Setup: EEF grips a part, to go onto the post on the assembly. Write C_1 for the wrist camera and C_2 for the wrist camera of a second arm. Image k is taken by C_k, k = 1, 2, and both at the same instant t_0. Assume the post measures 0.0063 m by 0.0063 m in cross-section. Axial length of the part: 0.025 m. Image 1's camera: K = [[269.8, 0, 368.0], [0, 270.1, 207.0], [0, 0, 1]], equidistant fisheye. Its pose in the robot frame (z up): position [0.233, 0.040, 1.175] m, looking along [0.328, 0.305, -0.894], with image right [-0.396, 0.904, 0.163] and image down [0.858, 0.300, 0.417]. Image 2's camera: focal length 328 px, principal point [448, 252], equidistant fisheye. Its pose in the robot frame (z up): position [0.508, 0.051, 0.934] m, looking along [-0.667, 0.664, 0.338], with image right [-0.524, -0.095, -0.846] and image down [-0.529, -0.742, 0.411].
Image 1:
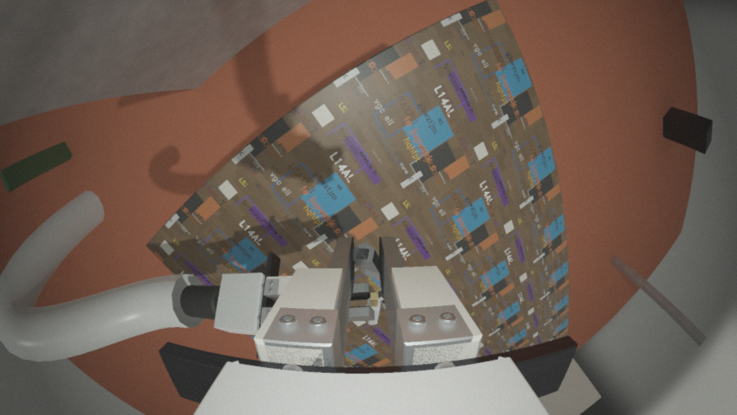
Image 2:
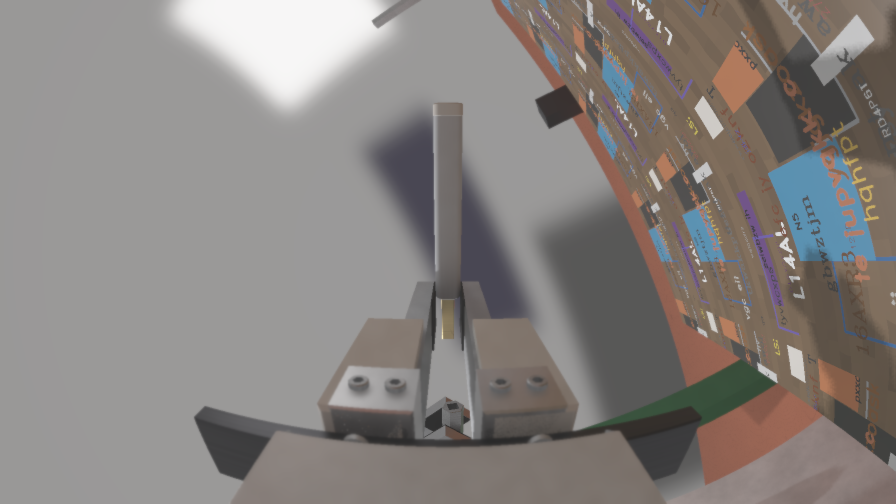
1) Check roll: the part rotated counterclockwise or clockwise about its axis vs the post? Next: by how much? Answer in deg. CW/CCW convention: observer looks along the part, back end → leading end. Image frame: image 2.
13 degrees clockwise
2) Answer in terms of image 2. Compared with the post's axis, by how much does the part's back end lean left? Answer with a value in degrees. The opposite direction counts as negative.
-1
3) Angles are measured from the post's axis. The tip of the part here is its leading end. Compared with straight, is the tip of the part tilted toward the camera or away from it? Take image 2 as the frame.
The tip is tilted 13° away from the camera.
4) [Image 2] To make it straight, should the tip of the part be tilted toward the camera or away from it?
The tip should be tilted 13° toward the camera.
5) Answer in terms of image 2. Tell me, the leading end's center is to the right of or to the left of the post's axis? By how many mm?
3 mm right
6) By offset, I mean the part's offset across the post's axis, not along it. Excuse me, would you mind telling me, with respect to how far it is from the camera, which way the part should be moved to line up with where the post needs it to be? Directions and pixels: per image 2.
Farther from the camera
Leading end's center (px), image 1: [372, 268]
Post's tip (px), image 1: [374, 296]
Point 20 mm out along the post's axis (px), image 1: [374, 289]
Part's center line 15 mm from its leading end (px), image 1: [366, 260]
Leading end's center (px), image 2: [452, 406]
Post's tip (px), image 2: [448, 335]
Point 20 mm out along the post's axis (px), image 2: [448, 362]
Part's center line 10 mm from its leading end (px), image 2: [452, 418]
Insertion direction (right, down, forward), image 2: [0.00, -0.92, -0.39]
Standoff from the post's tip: 58 mm
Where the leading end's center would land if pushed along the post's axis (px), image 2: [453, 338]
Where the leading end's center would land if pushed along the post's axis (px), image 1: [371, 292]
